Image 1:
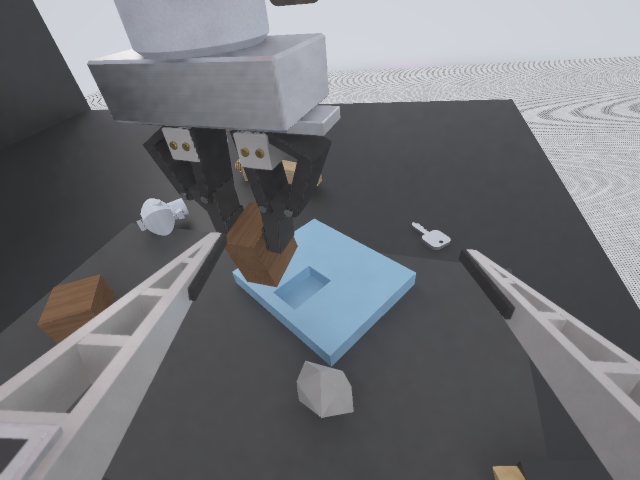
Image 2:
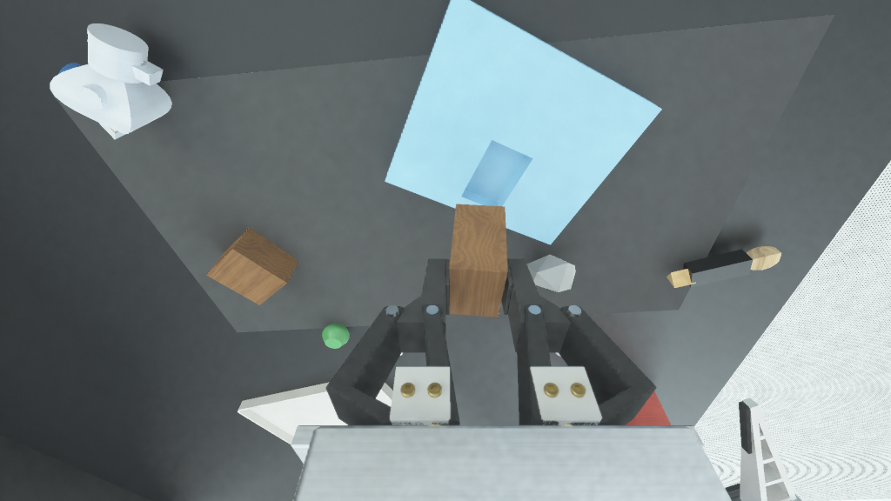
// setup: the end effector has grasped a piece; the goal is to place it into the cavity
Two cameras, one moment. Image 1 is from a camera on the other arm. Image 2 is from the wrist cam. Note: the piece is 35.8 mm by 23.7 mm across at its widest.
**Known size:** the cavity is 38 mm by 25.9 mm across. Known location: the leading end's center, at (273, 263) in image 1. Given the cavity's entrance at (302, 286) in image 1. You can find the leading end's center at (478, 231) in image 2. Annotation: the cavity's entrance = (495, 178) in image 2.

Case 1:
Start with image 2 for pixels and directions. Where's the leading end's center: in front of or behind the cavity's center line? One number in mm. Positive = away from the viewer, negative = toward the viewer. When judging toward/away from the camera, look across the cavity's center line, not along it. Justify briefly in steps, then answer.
Image 2: leading end at (478, 231), cavity at (495, 178)
Image 1: leading end at (273, 263), cavity at (302, 286)
Let g be the gap along the axis, d the offset away from image 2's camera, and s the offset to the right in image 2
s ≈ -14.1 mm
In image 2 it looks 24.0 mm out along the axis: 0.48 g + 0.88 d + 0.06 s = 24.0
In image 1 it looks 19.5 mm out along the axis: 0.68 g - 0.69 d - 0.25 s = 19.5
Solving: g = 33.6 mm, d = 9.9 mm
=> 9.9

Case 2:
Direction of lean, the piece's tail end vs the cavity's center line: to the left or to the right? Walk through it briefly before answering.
Leading end at (478, 231)
30 mm back along its center line: (476, 276)
If it were straight, that would be at (482, 269)
The difference has a component of 7.5 px to the left
At about 2.17 px/mm, that's 7.5 / 2.17 = 3.5 mm
Its tail end leans asin(3.5 / 30) = 7° that way, so its leading end points to the right
=> left

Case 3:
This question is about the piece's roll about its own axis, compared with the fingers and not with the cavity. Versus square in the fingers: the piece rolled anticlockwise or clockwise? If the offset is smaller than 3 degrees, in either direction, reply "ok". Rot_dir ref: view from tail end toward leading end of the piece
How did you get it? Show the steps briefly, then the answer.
Across its leading end, its midline runs from (455, 229) to (500, 232)
Square in the fingers, that would run from (455, 229) to (500, 232)
So it's rolled about 0°
=> ok

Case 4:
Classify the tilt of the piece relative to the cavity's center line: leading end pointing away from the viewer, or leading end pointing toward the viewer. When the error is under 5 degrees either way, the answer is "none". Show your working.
If it were straight, the piece would be seen about 37° from end-on
It's seen about 45° from end-on
Its tail end leans 45 - 37 = 8° away from the viewer, so its leading end points toward the viewer
=> toward

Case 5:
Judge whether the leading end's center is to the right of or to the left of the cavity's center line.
left

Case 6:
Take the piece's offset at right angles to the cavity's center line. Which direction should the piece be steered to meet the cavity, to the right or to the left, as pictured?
It should be steered to the right.

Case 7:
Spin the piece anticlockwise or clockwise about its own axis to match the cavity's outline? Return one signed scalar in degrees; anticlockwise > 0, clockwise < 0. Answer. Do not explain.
-24

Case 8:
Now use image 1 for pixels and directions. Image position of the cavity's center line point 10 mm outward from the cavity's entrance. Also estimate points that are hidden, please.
(300, 277)

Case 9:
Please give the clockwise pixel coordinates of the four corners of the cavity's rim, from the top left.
(273, 292), (308, 265), (331, 280), (294, 310)

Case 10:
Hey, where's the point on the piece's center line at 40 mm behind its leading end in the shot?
(251, 223)

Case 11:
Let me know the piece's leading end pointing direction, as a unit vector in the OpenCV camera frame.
[0.23, 0.67, 0.71]

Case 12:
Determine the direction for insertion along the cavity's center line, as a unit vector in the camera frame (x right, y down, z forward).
[0.10, 0.77, 0.63]

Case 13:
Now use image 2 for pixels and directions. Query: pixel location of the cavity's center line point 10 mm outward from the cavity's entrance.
(497, 186)

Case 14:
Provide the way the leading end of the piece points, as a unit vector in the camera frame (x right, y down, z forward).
[0.09, -0.75, 0.66]

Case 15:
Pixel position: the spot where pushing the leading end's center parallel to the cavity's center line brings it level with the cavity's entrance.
(474, 197)

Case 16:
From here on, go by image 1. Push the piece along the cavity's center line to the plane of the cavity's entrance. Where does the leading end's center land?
(281, 295)
